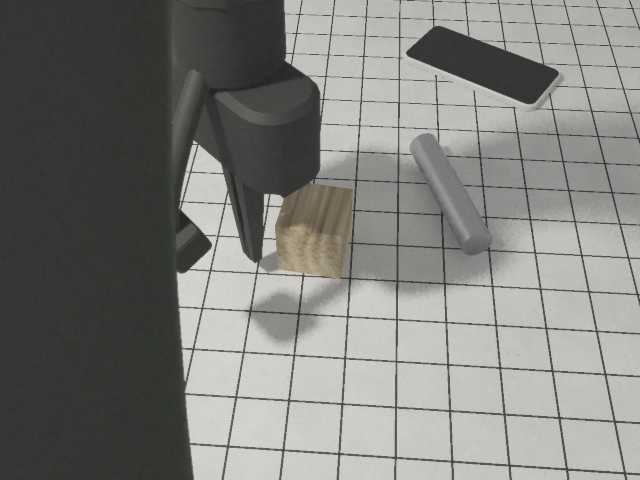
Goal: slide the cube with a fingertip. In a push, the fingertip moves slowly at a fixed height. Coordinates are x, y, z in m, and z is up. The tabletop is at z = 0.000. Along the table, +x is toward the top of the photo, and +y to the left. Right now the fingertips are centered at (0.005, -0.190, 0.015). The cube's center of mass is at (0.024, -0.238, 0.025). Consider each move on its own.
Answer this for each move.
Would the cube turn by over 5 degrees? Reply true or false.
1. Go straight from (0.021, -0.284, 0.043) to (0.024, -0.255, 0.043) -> false
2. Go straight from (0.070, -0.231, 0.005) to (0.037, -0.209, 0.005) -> true
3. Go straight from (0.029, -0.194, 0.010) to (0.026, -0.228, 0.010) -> false
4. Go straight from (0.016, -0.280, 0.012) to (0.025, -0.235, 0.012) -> false
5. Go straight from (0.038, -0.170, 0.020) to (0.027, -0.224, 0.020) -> false
